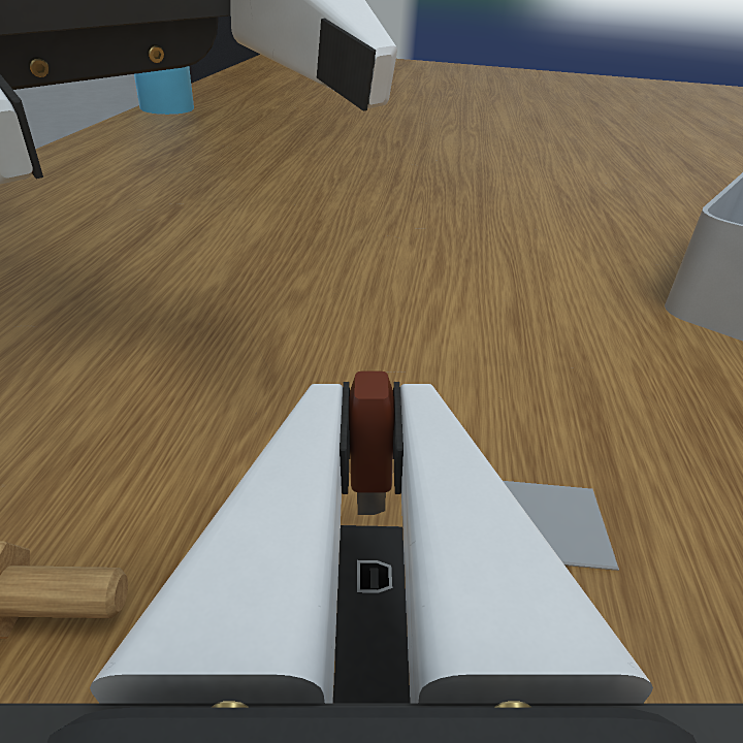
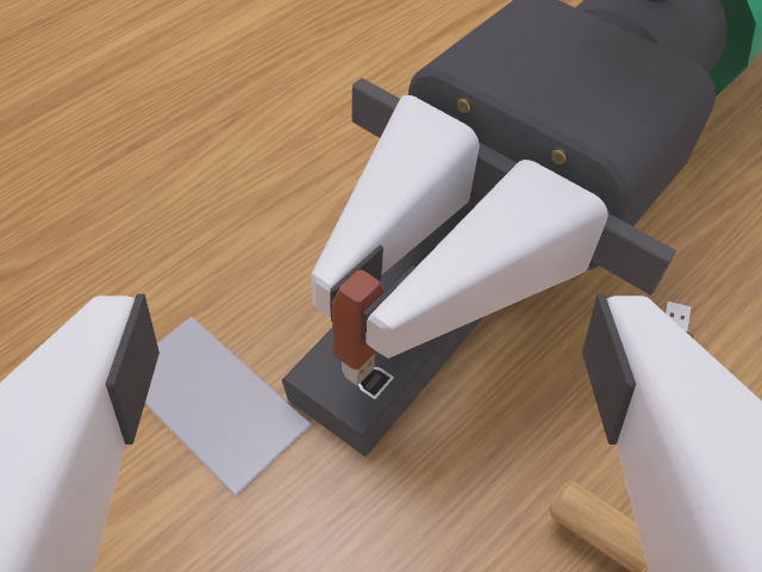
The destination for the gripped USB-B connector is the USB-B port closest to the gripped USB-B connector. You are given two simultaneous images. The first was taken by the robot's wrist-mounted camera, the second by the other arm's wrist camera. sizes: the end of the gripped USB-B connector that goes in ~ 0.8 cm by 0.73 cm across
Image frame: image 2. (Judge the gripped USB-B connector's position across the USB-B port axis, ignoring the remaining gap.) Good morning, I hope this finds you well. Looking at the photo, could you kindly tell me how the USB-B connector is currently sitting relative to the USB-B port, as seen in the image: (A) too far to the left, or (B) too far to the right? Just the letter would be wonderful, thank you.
A
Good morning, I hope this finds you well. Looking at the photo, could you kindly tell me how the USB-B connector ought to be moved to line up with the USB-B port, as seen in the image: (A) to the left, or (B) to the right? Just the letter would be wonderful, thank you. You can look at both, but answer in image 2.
B
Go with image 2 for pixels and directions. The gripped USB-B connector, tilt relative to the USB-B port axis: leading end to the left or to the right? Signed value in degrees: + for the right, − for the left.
-5.9
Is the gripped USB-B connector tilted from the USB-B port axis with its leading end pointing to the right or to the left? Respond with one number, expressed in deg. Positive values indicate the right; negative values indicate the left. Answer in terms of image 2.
-5.9
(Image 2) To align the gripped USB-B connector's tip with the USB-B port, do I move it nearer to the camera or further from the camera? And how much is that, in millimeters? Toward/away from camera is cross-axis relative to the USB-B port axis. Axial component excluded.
Further, 7.1 mm
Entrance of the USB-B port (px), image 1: (374, 576)
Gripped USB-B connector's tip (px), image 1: (371, 503)
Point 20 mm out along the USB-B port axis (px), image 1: (379, 528)
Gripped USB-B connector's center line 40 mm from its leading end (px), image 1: (371, 392)
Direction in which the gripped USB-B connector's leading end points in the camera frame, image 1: [0.00, 0.76, 0.65]
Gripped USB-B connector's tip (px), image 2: (356, 370)
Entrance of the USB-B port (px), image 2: (373, 380)
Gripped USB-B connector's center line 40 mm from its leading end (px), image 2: (359, 291)
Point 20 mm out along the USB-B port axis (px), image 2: (369, 349)
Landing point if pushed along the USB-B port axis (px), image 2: (361, 401)
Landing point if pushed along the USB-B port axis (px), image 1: (367, 550)
